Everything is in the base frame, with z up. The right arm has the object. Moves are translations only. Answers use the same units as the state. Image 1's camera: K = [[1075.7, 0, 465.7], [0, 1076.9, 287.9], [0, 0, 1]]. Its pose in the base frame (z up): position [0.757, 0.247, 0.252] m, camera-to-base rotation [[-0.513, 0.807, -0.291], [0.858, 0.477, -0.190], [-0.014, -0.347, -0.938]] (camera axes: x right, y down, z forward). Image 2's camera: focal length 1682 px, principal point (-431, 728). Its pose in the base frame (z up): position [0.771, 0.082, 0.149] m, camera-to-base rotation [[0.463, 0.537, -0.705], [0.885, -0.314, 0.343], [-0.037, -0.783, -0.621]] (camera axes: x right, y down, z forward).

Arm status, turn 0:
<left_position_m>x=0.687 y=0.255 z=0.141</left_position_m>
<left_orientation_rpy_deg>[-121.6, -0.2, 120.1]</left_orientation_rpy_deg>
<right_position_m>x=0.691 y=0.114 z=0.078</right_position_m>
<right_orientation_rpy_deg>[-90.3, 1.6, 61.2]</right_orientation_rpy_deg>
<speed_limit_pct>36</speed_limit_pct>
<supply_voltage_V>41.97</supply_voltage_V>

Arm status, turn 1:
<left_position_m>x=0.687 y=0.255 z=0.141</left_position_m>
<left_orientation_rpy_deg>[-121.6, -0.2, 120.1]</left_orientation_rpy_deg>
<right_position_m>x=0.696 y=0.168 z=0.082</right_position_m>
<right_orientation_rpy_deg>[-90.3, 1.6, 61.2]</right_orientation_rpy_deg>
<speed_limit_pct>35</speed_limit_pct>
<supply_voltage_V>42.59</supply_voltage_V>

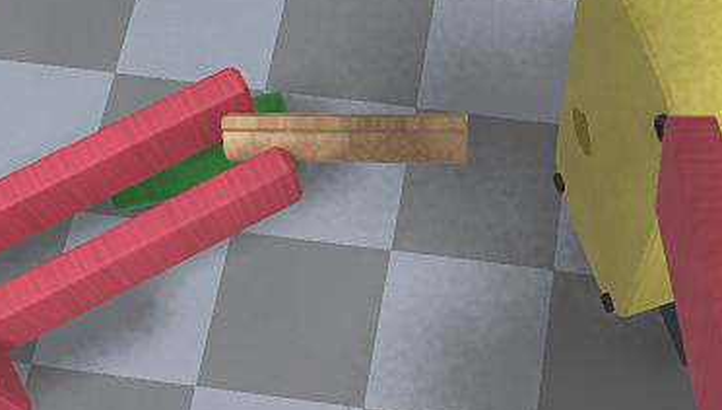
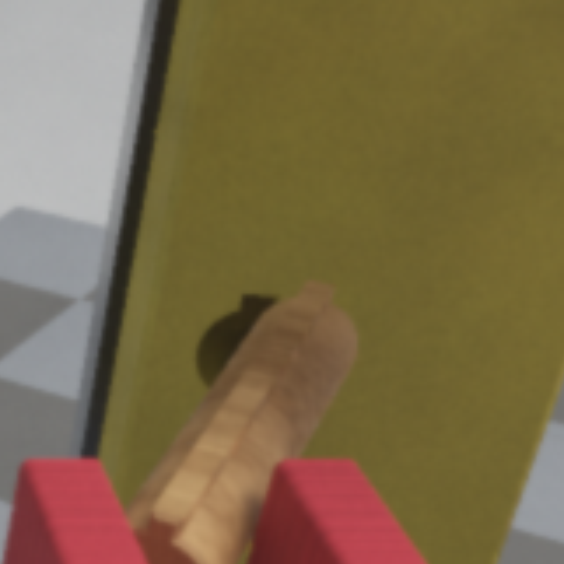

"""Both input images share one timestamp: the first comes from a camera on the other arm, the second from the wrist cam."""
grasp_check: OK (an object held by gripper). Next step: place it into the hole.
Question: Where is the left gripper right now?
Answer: x=0.687 y=0.255 z=0.141

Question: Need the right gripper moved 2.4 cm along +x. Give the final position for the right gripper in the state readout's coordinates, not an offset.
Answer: x=0.720 y=0.168 z=0.082

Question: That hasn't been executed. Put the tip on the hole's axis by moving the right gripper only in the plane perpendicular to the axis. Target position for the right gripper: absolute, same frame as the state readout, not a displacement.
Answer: x=0.696 y=0.168 z=0.070
